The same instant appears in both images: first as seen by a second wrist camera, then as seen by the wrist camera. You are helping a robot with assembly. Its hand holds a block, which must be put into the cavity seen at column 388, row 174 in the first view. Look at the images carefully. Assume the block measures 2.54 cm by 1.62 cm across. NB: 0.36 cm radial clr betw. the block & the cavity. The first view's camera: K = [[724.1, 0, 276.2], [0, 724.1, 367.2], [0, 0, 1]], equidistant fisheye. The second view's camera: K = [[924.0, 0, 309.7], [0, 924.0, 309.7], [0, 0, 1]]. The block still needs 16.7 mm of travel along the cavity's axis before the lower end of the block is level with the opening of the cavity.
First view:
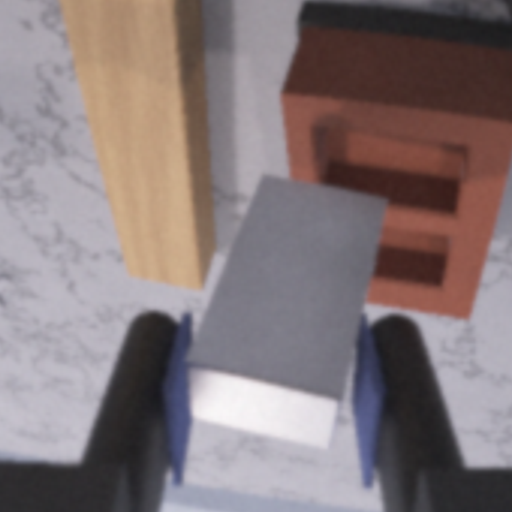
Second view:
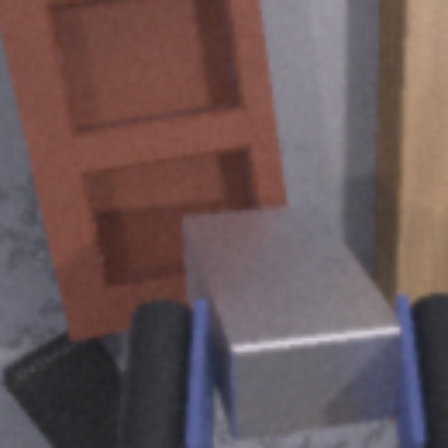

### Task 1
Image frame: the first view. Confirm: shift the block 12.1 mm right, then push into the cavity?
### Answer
No. Swing the block's back end 10° away from the camera, pivoting on its leading end. Turn it 6° counterclockwise, as seen from its back end. Then make that move, and push it straight in.
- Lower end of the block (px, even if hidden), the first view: (321, 213)
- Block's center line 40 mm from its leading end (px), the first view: (273, 367)
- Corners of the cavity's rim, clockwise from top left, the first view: (313, 128), (467, 148), (455, 217), (318, 197)
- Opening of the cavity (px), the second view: (177, 220)
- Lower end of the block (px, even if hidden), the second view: (251, 248)
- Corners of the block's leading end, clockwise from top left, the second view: (185, 217), (313, 206), (312, 278), (188, 291)
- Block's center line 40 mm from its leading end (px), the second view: (303, 356)
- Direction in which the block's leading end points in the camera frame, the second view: [-0.26, -0.47, 0.85]
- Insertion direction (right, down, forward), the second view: [-0.23, -0.30, 0.92]
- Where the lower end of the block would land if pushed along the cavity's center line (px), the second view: (236, 229)
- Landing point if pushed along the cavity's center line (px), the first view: (336, 155)
